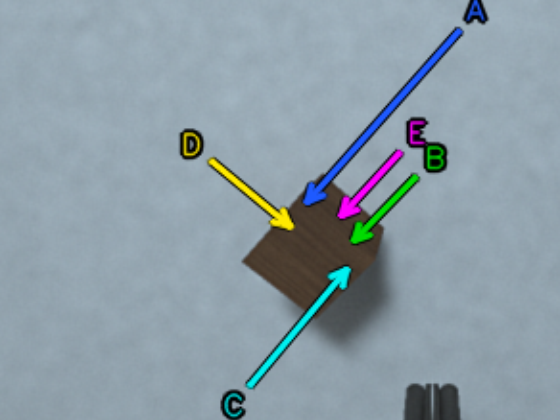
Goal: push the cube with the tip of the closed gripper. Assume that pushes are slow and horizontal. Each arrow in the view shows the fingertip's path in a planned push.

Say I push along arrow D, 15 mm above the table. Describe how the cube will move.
It slides along with almost no turn.
